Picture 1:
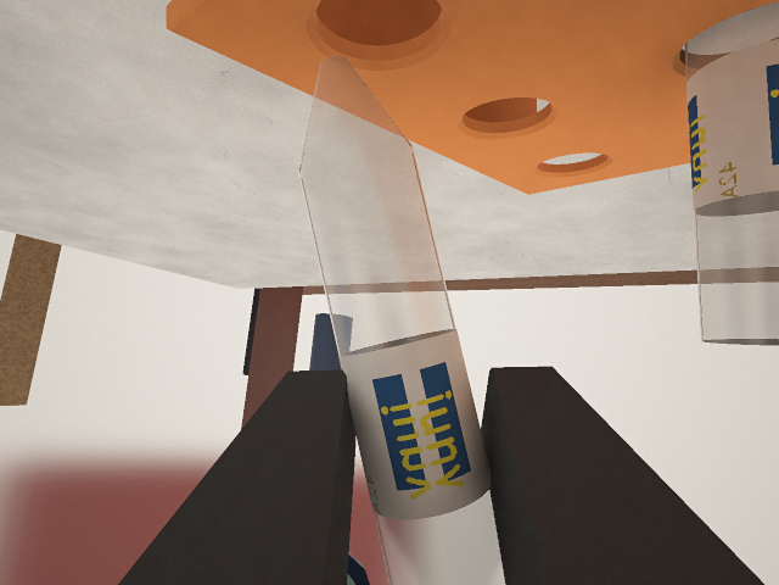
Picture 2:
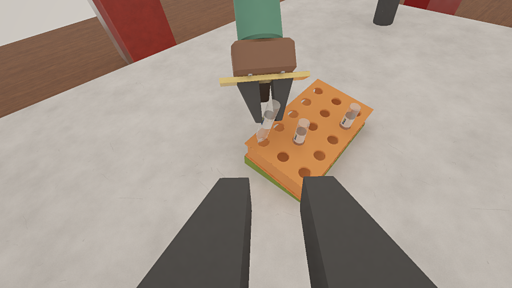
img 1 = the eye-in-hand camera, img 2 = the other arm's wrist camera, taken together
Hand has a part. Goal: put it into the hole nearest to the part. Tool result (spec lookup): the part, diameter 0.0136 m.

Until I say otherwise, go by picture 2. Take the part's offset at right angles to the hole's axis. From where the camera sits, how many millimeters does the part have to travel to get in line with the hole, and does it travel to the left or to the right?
5.1 mm, to the right

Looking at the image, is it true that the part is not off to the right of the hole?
Yes

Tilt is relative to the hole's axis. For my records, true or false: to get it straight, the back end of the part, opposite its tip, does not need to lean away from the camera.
True

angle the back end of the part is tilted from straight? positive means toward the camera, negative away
-3°

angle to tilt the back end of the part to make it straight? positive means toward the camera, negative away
+3°

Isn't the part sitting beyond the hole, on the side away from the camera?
No

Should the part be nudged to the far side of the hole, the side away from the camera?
Yes

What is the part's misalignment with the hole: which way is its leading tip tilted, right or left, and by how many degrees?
Left, 11 degrees
